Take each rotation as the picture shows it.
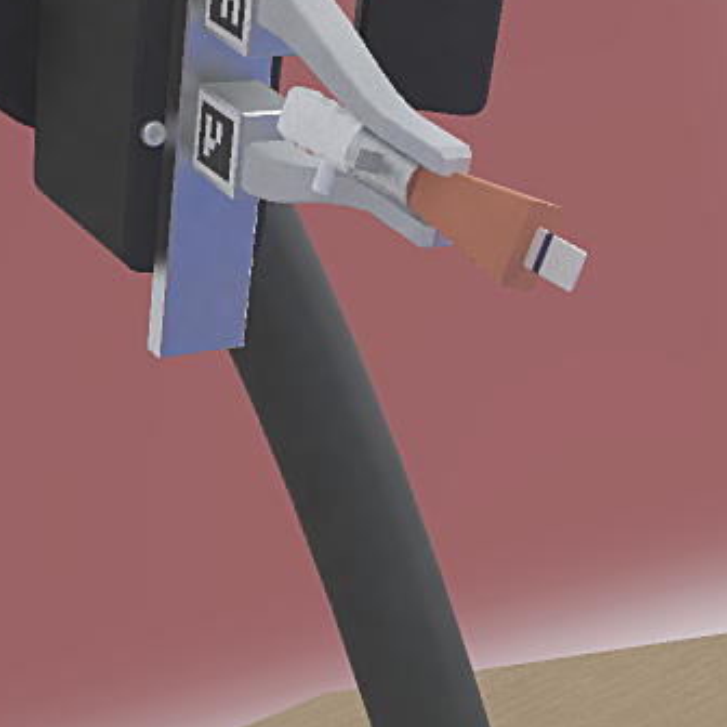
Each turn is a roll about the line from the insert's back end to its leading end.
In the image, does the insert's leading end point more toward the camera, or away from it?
toward
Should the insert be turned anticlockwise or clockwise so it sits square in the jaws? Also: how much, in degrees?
anticlockwise, 17 degrees
